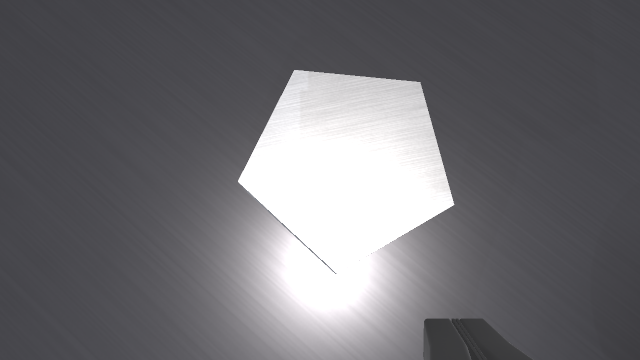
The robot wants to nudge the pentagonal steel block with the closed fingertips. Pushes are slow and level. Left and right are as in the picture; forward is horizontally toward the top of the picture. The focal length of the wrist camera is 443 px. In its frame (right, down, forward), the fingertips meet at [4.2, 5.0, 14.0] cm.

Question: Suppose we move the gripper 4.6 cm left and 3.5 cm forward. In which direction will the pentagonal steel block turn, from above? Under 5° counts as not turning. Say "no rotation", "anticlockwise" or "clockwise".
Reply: clockwise

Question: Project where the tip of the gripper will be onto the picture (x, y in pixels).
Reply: [308, 227]

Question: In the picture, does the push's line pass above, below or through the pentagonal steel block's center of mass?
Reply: Below it
